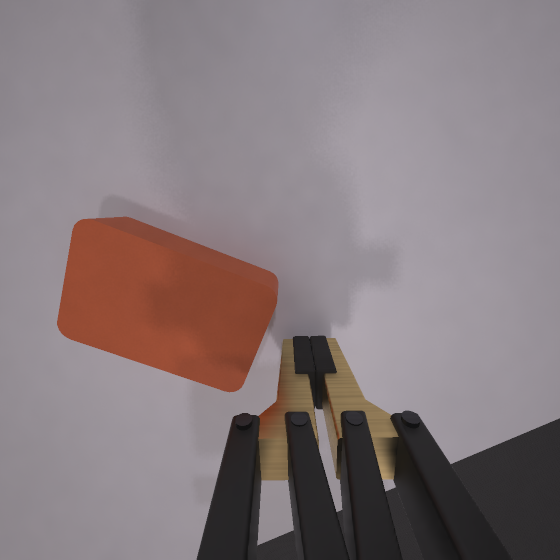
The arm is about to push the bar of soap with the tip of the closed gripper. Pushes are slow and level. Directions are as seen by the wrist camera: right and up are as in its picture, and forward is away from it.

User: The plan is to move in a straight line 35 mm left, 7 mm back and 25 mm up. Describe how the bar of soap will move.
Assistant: It slides, and turns counterclockwise by about 15° (seen from above).

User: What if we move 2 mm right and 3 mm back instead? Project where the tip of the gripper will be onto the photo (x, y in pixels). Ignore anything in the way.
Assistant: [313, 354]

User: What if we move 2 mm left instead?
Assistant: [304, 352]
